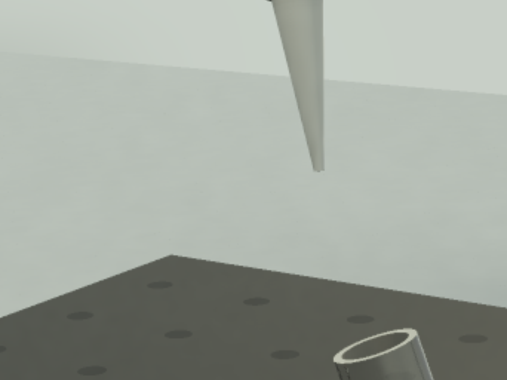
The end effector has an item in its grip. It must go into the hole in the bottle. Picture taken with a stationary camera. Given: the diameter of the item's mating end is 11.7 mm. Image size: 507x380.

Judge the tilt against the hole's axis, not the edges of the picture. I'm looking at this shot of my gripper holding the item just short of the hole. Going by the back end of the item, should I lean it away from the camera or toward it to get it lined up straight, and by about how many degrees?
Toward the camera, 9.6°

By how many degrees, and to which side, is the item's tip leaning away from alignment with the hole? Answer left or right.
11.9 degrees, left

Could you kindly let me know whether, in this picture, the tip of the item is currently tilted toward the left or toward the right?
The tip is tilted toward the left.

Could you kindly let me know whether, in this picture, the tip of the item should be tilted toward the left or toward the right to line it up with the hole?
The tip should be tilted toward the right.

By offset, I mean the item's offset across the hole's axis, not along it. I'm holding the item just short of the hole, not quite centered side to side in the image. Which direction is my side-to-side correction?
Leftward.

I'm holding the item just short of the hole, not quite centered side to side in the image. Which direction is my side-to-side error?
Rightward.

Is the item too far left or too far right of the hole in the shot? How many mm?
Right, 1.0 mm
